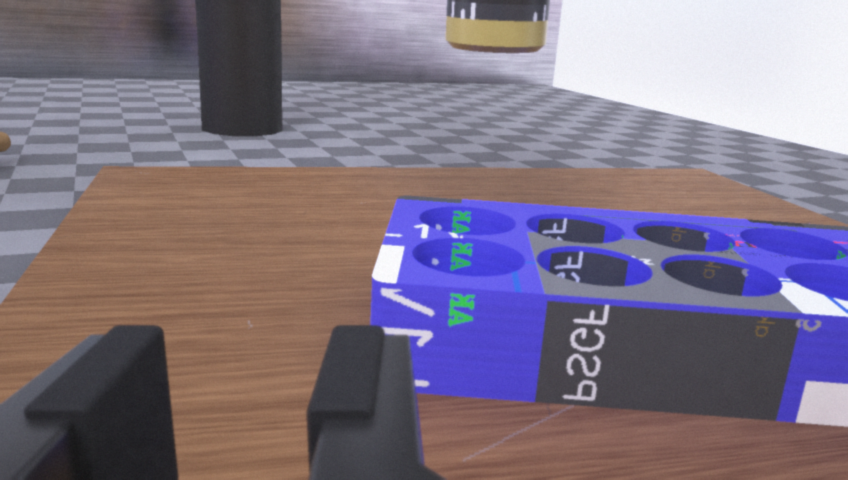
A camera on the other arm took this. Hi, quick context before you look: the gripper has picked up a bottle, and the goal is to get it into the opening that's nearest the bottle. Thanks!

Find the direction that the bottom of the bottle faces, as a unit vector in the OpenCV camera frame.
[-0.03, 0.93, 0.35]

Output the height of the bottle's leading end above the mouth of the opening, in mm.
55.5

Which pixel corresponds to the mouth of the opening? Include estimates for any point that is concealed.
(467, 219)

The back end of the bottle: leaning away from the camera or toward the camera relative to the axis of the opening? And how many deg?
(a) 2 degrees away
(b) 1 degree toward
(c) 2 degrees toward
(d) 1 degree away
c

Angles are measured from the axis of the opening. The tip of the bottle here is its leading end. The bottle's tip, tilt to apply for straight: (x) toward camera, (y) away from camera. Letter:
x

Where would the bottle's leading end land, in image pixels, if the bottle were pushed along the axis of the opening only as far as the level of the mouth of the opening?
(479, 222)

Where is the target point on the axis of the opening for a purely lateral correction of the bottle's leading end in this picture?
(481, 47)

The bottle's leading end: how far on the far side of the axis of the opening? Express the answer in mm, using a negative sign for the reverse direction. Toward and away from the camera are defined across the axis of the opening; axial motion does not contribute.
-1.6

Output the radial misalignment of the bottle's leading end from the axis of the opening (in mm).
4.4
